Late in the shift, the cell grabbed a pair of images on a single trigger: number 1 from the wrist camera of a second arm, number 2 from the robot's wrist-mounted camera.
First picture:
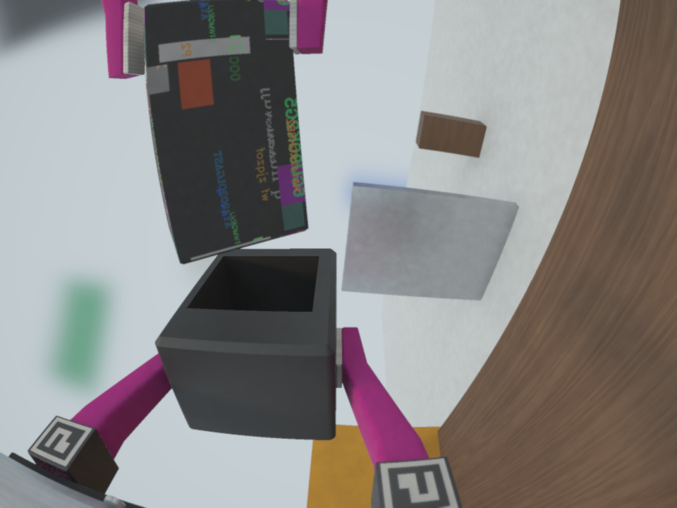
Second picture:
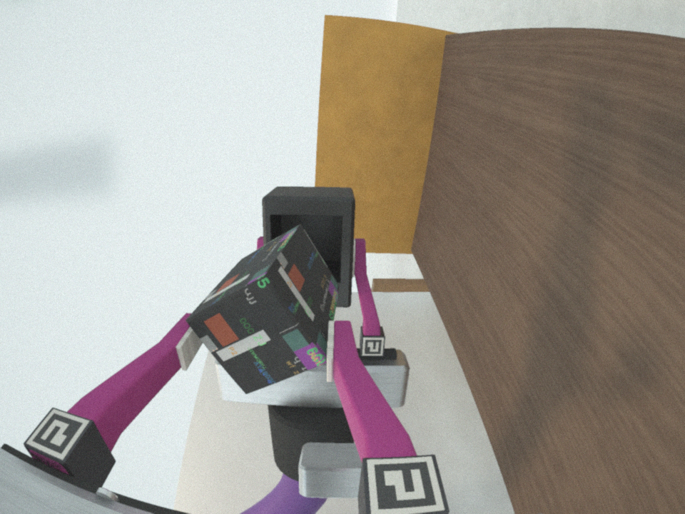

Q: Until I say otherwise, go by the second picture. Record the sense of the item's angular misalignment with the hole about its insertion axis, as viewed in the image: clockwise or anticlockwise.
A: anticlockwise

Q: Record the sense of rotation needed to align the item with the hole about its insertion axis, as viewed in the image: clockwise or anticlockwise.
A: clockwise

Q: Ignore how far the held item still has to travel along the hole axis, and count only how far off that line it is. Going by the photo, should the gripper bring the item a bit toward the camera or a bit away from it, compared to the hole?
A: A bit toward the camera, 7.7 mm.

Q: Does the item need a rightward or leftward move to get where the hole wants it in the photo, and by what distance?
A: Rightward, 4.9 mm

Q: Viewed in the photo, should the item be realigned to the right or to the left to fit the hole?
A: Right

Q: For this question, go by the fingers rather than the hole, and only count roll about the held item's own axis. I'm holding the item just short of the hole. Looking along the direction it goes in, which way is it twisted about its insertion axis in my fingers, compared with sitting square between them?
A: Counterclockwise

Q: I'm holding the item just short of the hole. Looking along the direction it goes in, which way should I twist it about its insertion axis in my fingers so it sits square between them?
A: Clockwise

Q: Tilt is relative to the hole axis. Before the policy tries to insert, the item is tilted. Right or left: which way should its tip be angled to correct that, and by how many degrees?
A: Left, 4 degrees

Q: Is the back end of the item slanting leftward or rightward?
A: It slants leftward.
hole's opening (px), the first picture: (259, 279)
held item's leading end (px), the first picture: (230, 230)
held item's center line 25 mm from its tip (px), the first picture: (219, 158)
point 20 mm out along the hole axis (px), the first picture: (254, 229)
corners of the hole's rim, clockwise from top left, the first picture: (223, 256), (319, 256), (312, 311), (186, 308)
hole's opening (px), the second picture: (306, 249)
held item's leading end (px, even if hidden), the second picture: (289, 271)
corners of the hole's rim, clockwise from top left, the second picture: (270, 214), (342, 215), (340, 282), (272, 280)
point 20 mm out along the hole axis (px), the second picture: (302, 261)
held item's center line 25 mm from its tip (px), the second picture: (279, 290)
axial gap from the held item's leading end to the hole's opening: 21.8 mm
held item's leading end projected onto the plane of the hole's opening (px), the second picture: (294, 258)
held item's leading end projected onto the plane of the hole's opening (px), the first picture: (238, 286)

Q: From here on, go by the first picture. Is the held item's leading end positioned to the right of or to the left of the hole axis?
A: left

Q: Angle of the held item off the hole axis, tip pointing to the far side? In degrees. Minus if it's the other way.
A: -1
